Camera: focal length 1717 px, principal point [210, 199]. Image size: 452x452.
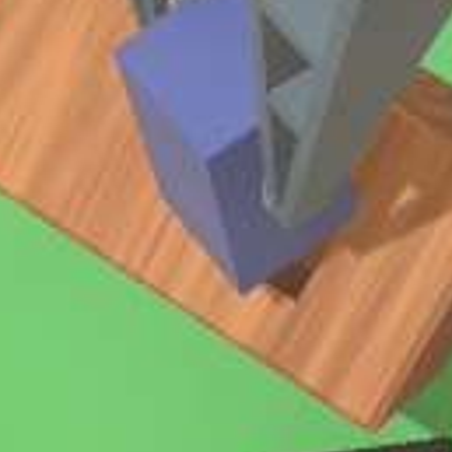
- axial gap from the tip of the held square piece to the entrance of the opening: 7.9 mm
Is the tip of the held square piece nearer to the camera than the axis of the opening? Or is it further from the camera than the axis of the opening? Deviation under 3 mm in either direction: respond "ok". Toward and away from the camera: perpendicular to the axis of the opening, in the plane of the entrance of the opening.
ok
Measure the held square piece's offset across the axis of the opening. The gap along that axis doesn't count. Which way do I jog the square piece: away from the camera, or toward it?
away
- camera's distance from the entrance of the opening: 21.8 cm
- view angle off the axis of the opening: 19°
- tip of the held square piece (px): [257, 206]
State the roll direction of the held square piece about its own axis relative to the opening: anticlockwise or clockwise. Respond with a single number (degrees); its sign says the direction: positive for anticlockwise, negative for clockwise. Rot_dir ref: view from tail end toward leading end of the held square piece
-18
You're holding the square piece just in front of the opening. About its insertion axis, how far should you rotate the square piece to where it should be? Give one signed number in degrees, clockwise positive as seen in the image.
-18°
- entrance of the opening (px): [272, 208]
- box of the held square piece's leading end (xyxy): [161, 120, 355, 297]
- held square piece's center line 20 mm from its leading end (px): [240, 129]
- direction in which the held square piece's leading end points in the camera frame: [0.12, 0.44, 0.89]
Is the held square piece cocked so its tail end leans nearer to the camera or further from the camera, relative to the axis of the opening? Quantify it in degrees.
nearer, 22°
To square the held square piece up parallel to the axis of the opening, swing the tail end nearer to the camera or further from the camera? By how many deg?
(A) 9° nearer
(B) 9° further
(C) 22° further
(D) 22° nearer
C
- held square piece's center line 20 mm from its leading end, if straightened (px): [201, 225]
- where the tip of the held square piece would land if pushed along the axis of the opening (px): [277, 200]
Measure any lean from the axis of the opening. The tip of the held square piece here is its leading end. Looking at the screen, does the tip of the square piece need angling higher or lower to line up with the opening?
Higher
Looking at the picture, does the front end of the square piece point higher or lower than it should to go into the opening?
lower
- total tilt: 34°
